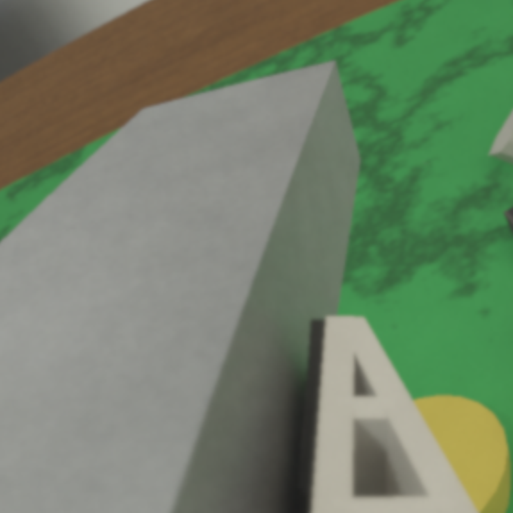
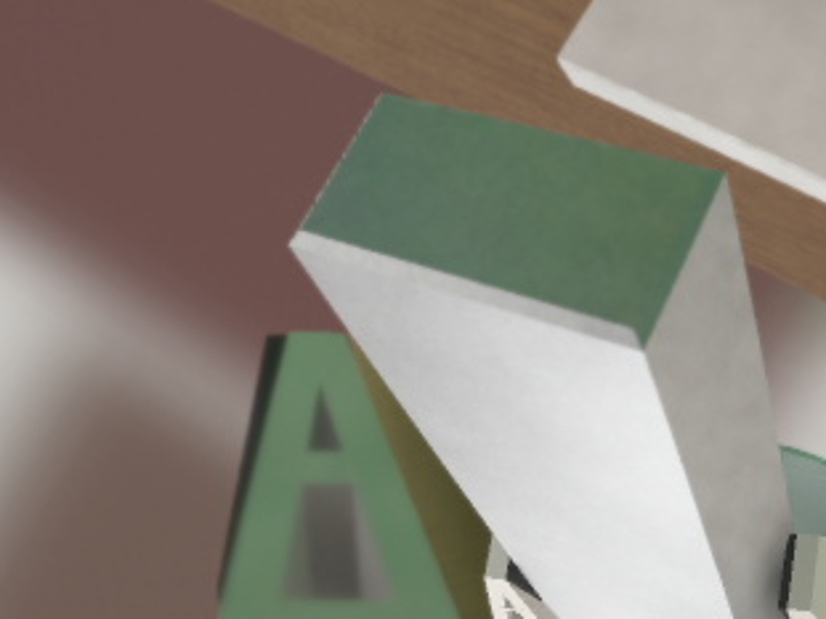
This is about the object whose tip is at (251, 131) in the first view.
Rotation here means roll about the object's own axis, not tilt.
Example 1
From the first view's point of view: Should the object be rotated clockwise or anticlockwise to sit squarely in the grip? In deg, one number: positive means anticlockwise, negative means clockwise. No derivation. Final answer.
-14

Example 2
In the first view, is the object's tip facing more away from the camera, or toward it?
Away

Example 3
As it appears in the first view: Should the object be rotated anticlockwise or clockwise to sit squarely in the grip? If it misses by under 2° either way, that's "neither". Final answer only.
Clockwise

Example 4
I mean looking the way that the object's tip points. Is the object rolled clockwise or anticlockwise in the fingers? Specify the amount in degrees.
Anticlockwise, 14°

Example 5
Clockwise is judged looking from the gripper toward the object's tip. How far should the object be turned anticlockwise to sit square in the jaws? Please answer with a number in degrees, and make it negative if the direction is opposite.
-14
